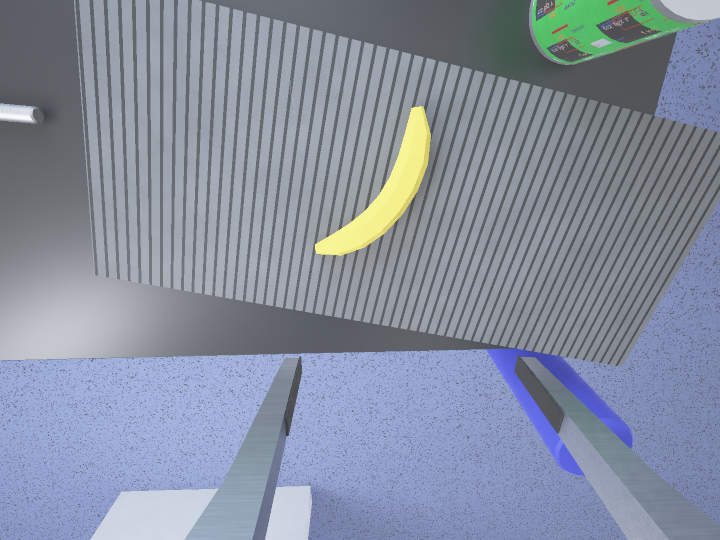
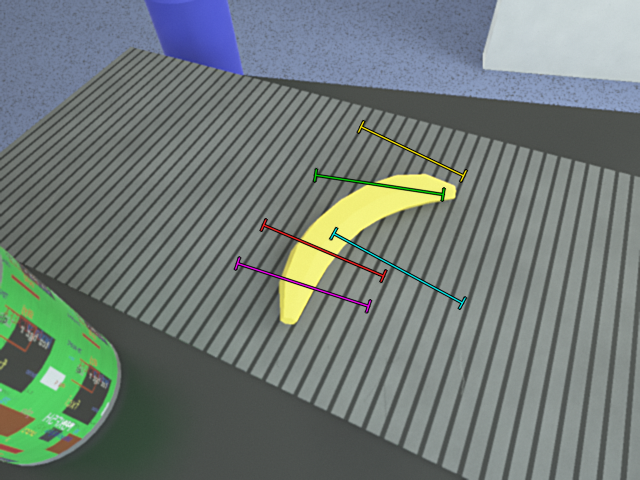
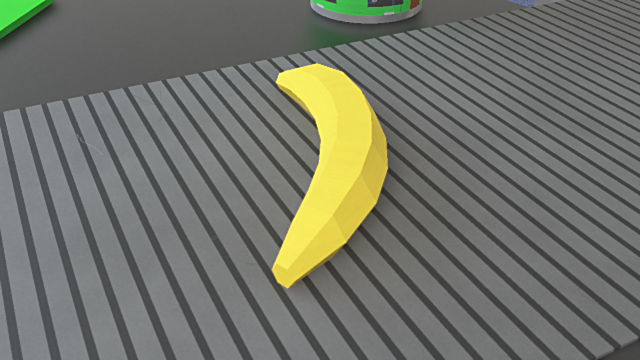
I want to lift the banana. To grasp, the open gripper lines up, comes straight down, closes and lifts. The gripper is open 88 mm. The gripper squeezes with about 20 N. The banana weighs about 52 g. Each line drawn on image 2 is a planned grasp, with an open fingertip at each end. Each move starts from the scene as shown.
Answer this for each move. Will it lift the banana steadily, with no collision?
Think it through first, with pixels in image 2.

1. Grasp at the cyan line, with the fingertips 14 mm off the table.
Open fingertips: (333, 233) and (462, 303)
Way in: a finger hits the banana at (336, 221).
Answer: No.

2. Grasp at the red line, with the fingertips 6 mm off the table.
Open fingertips: (263, 225) and (383, 276)
Way in: clear.
The fingers overlap it by 17 mm from their tips.
Width at the pads: 26 mm
Once gripped, the pads press on it about 5° from head-on.
Weight: about 52 g
Center of mass: (354, 224), 28 mm horizontally from the middle of where it's gripped
The pads can hold that.
Answer: Yes.

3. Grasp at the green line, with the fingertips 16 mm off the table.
Open fingertips: (315, 175) and (443, 194)
Way in: clear.
The fingers overlap it by 7 mm from their tips.
They meet a corner or a slope.
That's too steep for friction to hold.
Answer: No.

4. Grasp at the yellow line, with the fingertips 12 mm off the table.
Open fingertips: (361, 126) and (463, 175)
Way in: clear.
Between the pads: nothing. They close 9 mm to the side of it.
Answer: No.
